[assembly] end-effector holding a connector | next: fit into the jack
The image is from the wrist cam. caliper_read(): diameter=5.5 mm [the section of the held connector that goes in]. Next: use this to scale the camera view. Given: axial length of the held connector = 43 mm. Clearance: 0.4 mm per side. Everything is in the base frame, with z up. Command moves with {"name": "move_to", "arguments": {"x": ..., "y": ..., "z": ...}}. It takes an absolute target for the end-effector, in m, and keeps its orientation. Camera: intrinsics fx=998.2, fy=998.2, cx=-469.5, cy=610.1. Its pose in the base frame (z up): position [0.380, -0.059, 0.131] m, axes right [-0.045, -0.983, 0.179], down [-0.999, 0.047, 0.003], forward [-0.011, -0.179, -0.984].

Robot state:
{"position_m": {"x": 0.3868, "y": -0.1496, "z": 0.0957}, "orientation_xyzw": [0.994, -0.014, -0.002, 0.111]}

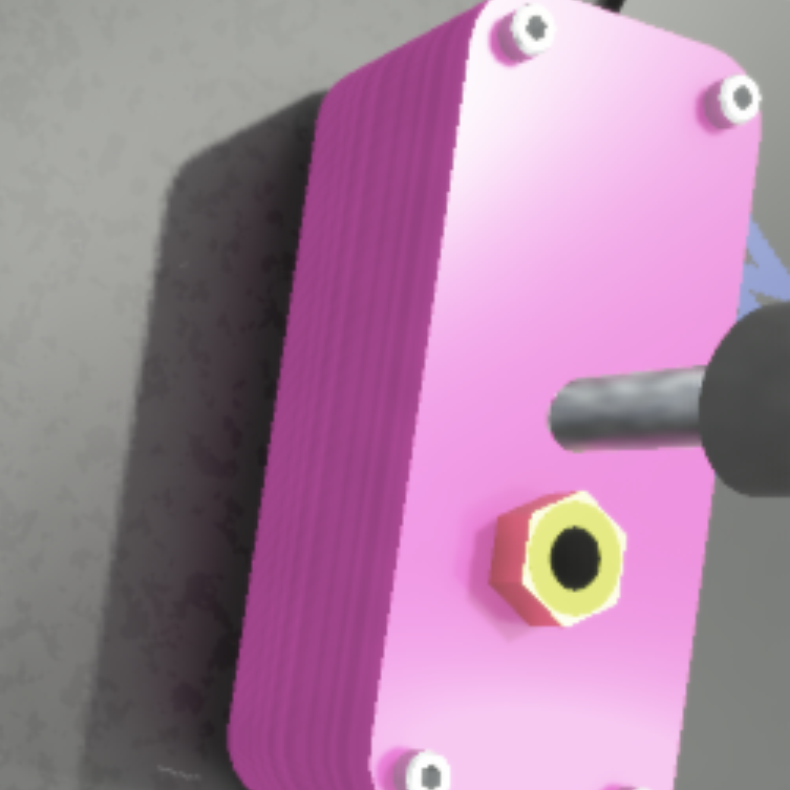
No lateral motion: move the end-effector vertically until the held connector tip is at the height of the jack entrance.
{"name": "move_to", "arguments": {"x": 0.3868, "y": -0.1496, "z": 0.0785}}

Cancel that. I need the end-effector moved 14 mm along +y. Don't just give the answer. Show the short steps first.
Now at {"x": 0.3868, "y": -0.1496, "z": 0.0957}
Move by {"x": 0.0000, "y": 0.0140, "z": 0.0000}
x: 0.3868 + 0.0000 = 0.3868
y: -0.1496 + 0.0140 = -0.1356
z: 0.0957 + 0.0000 = 0.0957
=> {"name": "move_to", "arguments": {"x": 0.3868, "y": -0.1356, "z": 0.0957}}
